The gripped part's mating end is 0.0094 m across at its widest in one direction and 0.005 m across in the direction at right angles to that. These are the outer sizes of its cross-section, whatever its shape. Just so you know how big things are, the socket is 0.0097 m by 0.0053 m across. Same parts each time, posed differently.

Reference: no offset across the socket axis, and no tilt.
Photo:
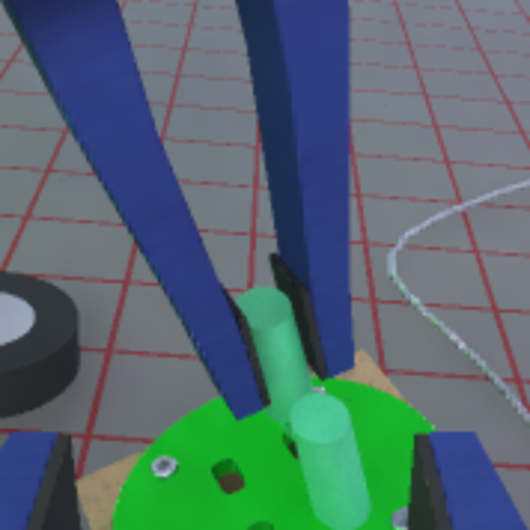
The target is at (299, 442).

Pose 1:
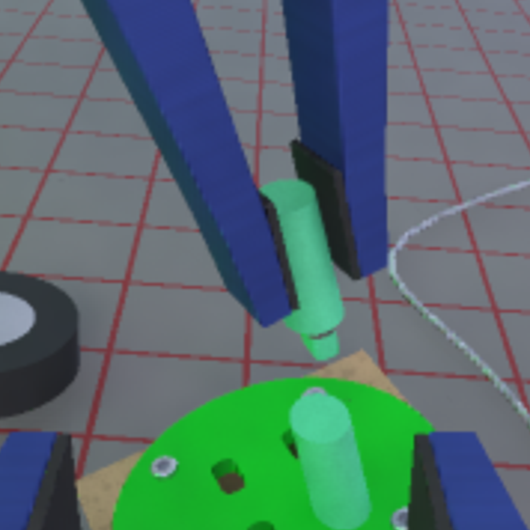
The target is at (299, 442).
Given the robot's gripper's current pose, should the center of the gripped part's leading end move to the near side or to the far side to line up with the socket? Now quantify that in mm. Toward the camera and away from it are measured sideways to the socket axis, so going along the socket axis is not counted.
Far side, 5.9 mm

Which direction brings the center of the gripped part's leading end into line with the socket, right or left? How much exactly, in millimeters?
Left, 8.7 mm

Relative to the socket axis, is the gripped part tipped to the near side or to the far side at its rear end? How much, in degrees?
Far side, 6°

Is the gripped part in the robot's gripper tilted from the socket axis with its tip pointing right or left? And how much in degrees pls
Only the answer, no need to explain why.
Right, 1°

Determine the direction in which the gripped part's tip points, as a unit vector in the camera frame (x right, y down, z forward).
[0.24, 0.78, 0.57]

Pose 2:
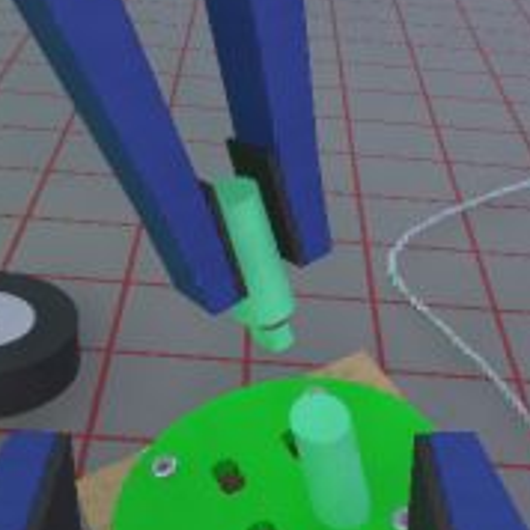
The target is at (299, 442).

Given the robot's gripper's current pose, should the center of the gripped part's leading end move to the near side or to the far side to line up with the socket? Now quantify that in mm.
Far side, 1.5 mm

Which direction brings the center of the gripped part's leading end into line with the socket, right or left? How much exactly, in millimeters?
Left, 0.4 mm

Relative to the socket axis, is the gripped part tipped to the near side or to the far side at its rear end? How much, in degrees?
Far side, 7°

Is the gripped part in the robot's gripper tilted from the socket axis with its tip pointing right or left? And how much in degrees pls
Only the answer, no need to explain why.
Right, 2°

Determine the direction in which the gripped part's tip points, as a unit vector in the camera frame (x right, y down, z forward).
[0.26, 0.79, 0.55]

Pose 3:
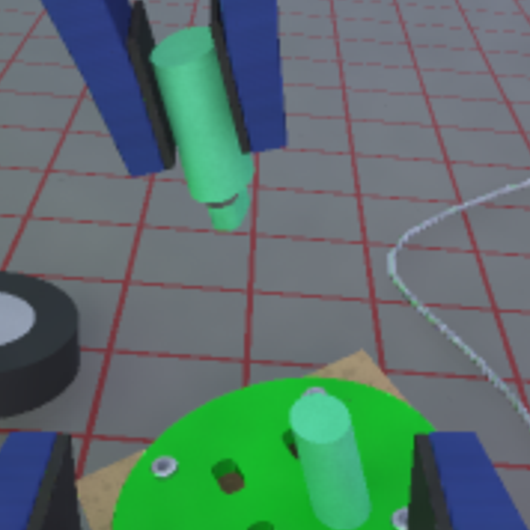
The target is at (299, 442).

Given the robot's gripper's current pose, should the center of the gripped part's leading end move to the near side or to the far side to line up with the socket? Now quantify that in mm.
Near side, 1.1 mm

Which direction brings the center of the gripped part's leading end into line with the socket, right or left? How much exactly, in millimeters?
Right, 0.8 mm

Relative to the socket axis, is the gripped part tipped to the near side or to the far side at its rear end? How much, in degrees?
0°

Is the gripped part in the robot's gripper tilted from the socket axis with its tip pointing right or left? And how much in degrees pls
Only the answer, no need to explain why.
0°

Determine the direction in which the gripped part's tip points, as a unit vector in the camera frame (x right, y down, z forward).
[0.22, 0.73, 0.65]

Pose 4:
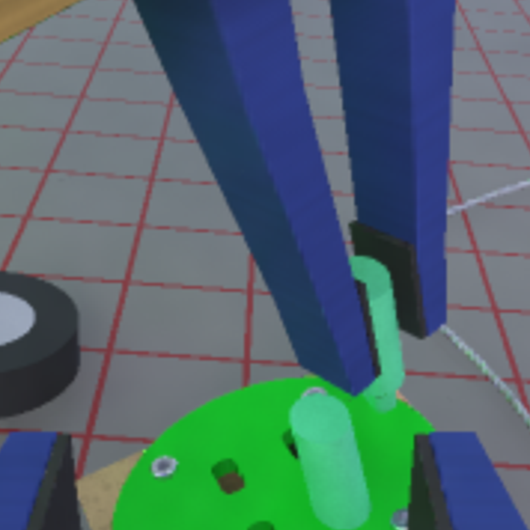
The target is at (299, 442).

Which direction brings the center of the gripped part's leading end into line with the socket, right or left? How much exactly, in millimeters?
Left, 17.5 mm

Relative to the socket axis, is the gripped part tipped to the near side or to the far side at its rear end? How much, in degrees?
Near side, 3°

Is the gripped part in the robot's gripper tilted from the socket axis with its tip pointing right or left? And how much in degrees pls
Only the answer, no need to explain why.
Left, 1°

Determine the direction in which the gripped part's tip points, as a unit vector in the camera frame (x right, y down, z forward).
[0.18, 0.69, 0.70]
